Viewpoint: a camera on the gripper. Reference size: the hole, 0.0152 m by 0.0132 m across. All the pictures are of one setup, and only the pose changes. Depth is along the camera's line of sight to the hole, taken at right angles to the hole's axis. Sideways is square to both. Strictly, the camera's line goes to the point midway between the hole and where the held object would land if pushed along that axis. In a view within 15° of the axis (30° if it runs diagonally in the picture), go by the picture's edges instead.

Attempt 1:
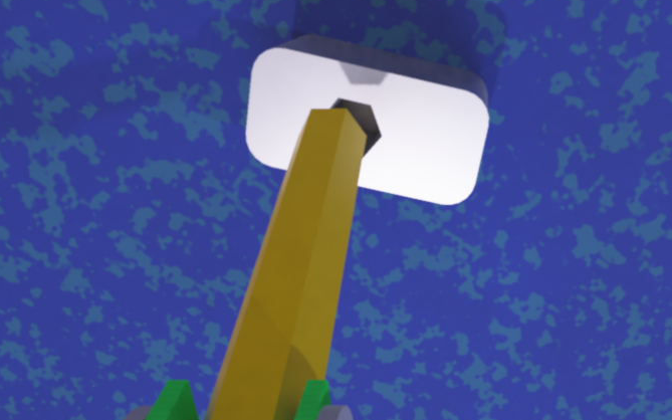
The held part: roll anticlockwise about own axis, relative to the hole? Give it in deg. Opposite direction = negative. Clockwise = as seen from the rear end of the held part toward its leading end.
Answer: 12.8
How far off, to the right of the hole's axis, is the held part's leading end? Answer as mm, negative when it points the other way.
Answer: 1
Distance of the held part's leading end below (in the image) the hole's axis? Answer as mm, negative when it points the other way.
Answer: -4
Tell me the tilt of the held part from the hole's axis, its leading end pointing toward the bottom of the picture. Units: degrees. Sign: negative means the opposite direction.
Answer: -14.2
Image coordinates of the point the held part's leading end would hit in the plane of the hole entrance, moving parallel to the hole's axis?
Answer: (352, 111)

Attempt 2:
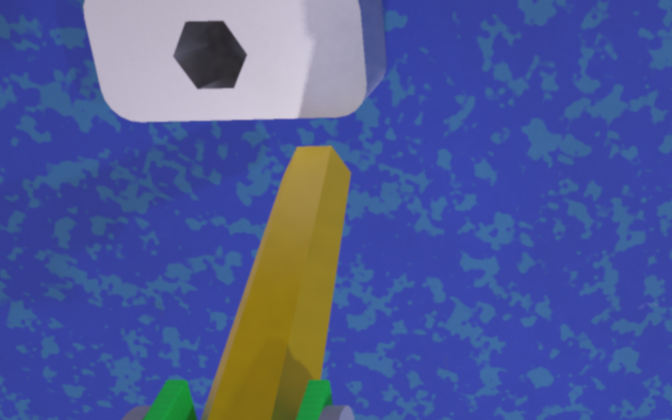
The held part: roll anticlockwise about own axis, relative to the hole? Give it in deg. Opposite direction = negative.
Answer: -1.6
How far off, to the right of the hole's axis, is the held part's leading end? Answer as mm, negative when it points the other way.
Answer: 21
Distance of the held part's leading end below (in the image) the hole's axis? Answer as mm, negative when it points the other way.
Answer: 22
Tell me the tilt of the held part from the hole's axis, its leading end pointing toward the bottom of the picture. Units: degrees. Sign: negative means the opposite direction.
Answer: -8.4
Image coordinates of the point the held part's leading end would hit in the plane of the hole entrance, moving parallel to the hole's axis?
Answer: (324, 163)

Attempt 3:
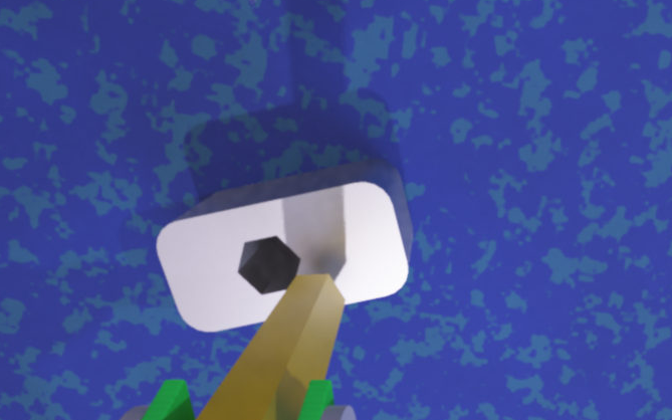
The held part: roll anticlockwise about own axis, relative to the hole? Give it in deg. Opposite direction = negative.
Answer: -11.4
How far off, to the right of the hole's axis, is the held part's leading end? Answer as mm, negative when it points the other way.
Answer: 12
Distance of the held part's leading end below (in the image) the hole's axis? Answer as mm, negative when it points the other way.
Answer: 5
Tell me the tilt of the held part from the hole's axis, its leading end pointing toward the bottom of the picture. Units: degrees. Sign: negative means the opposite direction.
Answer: 7.8
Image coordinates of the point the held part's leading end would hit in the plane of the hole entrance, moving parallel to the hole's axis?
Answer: (322, 285)

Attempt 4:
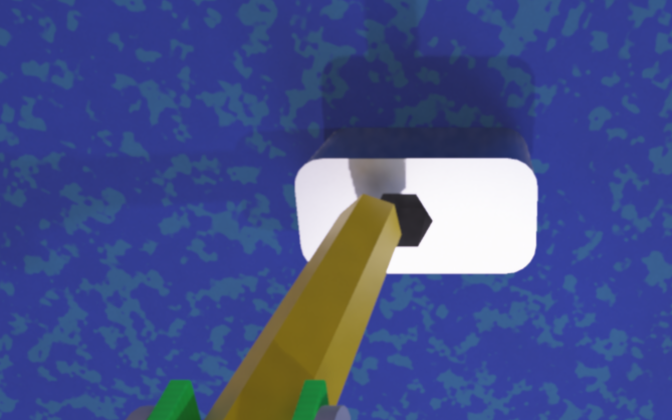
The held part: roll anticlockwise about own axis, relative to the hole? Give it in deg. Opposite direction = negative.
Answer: -19.7
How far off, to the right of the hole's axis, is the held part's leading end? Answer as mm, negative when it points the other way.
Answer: -6
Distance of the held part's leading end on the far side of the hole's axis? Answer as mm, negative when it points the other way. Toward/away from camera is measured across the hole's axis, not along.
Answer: -1
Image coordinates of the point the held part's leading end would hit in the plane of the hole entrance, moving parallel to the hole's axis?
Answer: (378, 206)

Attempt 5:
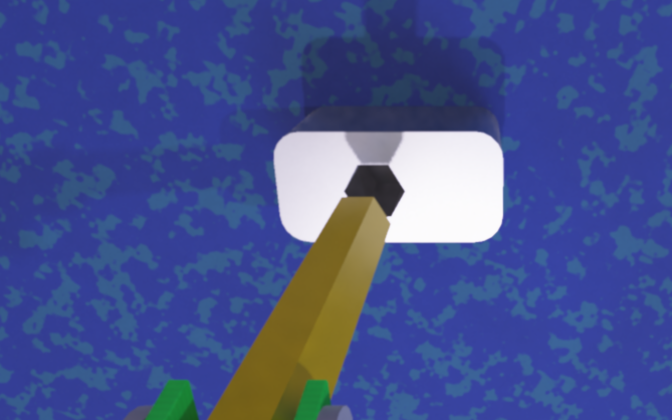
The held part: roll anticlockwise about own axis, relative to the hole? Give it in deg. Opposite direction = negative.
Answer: 0.0
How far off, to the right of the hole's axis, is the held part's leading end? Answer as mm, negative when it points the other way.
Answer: 0
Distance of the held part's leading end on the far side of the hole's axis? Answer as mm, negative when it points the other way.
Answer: 0
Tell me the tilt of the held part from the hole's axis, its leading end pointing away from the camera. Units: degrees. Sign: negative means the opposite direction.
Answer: 0.0
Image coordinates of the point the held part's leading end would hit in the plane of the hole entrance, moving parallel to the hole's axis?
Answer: (374, 191)

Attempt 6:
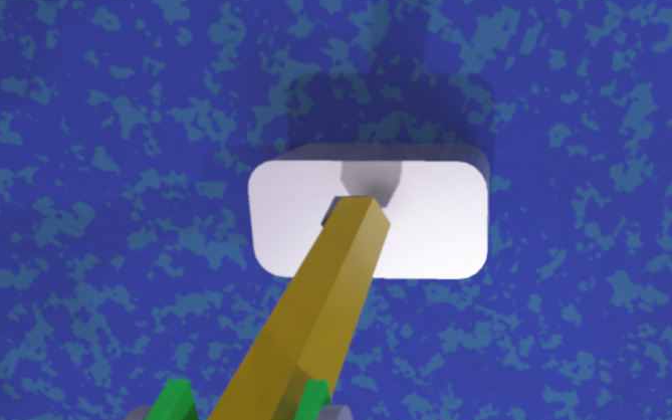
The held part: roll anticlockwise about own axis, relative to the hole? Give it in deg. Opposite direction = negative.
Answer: 0.0
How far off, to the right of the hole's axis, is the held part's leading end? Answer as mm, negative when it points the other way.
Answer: 4
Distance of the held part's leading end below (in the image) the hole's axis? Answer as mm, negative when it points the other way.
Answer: -3
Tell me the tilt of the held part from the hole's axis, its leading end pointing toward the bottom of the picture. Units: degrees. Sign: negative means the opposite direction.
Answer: -6.0
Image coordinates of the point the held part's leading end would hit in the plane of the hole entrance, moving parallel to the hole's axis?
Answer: (370, 210)

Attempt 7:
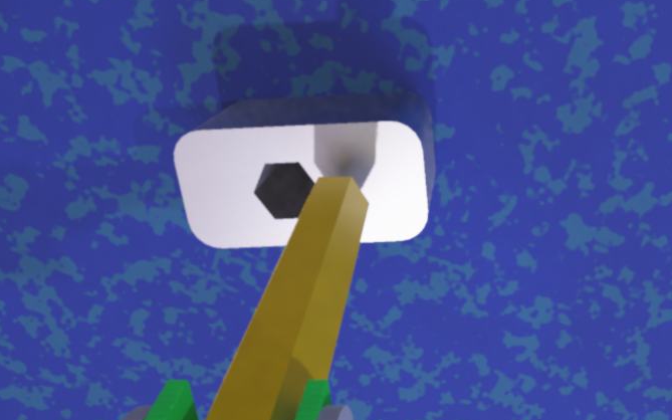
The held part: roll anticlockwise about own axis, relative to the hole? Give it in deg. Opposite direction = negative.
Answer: -2.7
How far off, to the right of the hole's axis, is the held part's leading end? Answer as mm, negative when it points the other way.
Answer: 13
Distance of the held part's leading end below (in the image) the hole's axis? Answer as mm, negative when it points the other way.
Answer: -1
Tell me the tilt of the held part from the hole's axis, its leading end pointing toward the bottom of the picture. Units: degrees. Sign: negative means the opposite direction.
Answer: -2.1
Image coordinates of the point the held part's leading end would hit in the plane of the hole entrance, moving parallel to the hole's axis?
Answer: (345, 187)

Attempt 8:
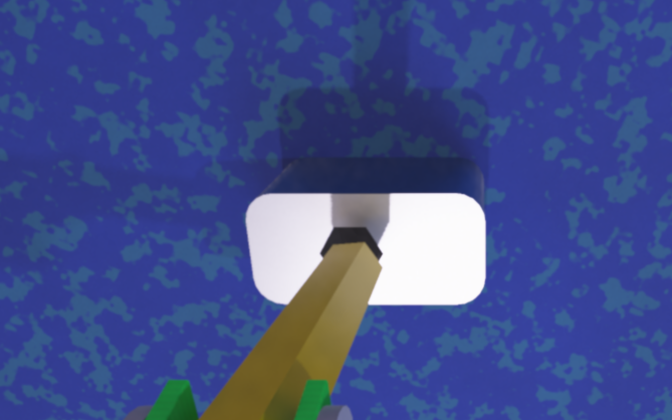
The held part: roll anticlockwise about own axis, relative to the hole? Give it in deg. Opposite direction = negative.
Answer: 4.4
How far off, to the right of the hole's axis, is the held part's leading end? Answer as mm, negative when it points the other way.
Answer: 2
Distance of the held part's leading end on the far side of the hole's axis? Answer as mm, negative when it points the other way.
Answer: -2
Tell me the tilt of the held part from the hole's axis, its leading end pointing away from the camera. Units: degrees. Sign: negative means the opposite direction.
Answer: 7.4
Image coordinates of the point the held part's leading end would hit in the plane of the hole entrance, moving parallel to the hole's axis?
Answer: (360, 250)
